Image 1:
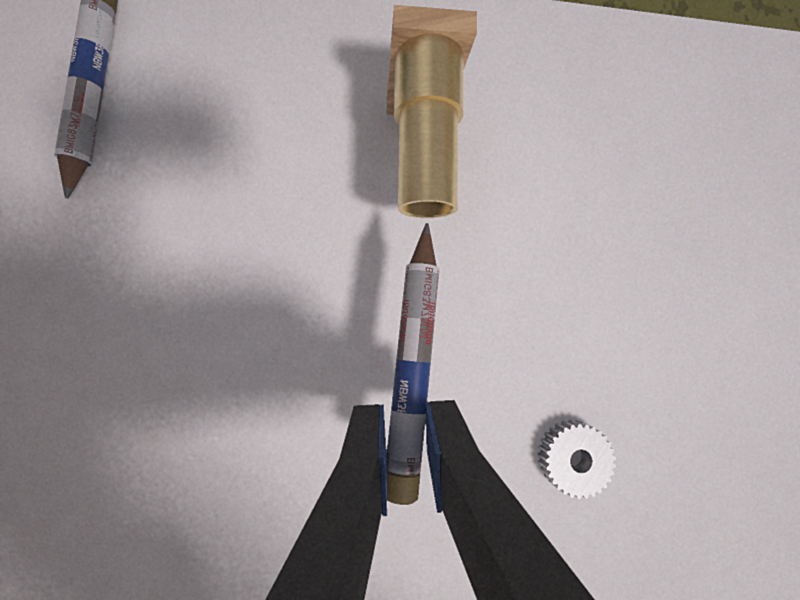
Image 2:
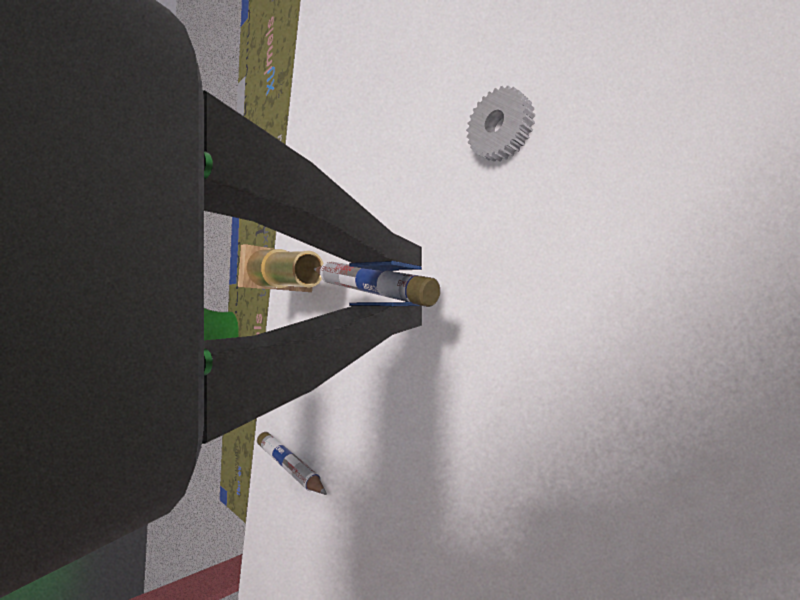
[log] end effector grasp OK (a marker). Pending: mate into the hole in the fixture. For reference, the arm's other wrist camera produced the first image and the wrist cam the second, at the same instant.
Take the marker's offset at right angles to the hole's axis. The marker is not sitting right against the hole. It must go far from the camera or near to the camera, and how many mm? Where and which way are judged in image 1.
Near to the camera, by 1.4 mm.
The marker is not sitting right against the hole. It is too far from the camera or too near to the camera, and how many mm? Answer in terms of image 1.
Too far from the camera, by 1.4 mm.
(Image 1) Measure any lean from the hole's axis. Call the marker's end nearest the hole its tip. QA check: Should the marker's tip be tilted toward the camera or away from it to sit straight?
The tip should be tilted 4° toward the camera.
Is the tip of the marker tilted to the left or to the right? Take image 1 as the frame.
The tip is tilted to the right.
